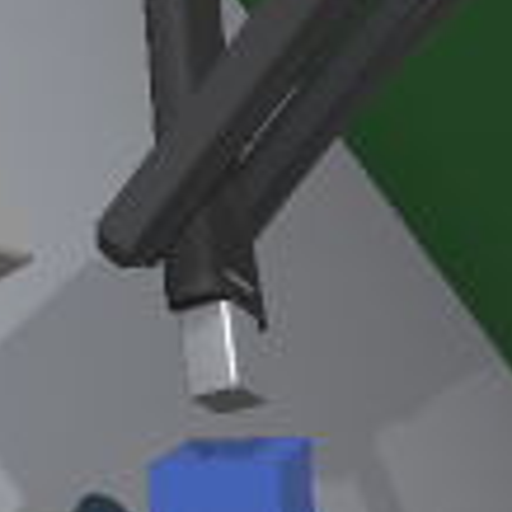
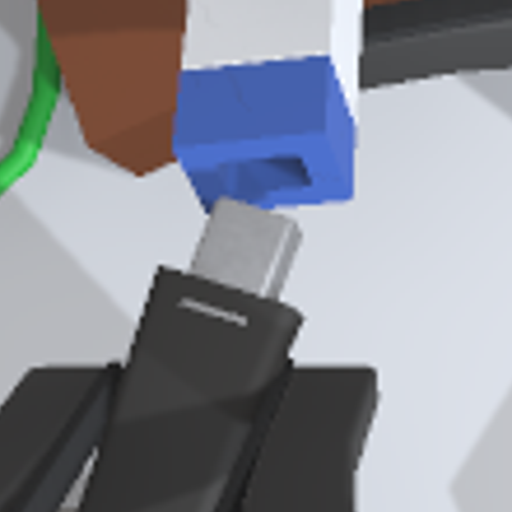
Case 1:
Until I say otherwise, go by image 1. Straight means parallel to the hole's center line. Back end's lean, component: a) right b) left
b

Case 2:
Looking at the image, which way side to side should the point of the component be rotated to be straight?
Left

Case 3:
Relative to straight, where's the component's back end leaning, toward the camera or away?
It's leaning away from the camera.

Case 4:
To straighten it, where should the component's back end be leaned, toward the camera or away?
It should be leaned toward the camera.
